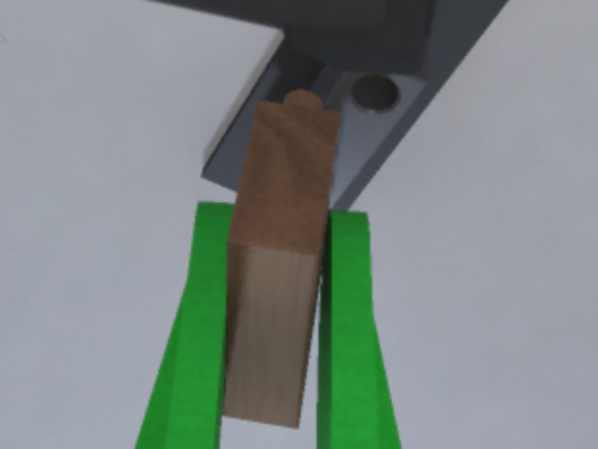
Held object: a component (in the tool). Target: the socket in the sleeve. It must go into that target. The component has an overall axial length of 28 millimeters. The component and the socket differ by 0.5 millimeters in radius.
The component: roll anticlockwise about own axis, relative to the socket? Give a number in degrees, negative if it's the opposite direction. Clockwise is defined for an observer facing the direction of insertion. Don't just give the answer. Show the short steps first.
Across its leading end, its midline runs from (280, 161) to (315, 166)
Matched to the socket, that would run from (282, 157) to (313, 170)
So it's rolled about 22° anticlockwise
Answer: +22

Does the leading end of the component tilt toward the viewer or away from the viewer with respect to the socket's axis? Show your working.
If it were straight, the component would be seen about 44° from end-on
It's seen about 49° from end-on
Its rear end leans 49 - 44 = 5° away from the viewer, so its leading end points toward the viewer
Answer: Toward

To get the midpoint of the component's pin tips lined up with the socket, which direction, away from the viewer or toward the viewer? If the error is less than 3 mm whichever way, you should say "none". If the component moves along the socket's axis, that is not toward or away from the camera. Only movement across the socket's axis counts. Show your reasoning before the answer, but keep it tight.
Leading end at (298, 163), socket at (331, 154)
Gap along the axis ≈ 2.1 mm
Pushed straight in, it lands at (299, 153)
Its miss has a component of 3.8 px away from the viewer
Scale that way ≈ 5.39 px/mm
Offset = 3.8 / 5.39 = 0.7 mm
Answer: none

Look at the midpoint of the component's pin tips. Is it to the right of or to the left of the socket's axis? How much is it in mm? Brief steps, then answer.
Leading end at (298, 163), socket at (331, 154)
Gap along the axis ≈ 2.1 mm
Pushed straight in, it lands at (299, 153)
Its miss has a component of 32.1 px to the left
Scale that way ≈ 7.38 px/mm
Offset = 32.1 / 7.38 = 4.3 mm
Answer: 4.3 mm left

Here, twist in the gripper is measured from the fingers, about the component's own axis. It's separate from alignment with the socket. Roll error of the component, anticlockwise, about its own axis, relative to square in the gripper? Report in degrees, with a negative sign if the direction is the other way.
0

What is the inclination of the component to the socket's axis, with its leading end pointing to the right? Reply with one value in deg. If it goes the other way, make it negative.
+1
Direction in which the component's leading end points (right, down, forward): [0.18, -0.66, 0.73]
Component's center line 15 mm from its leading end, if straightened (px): (285, 246)
